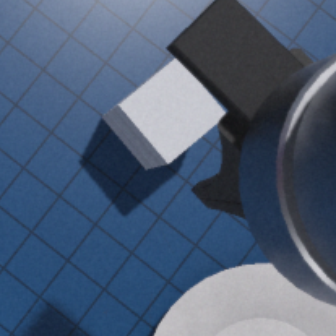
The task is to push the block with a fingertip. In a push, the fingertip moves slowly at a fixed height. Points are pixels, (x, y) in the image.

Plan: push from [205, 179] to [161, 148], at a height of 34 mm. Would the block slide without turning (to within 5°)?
No
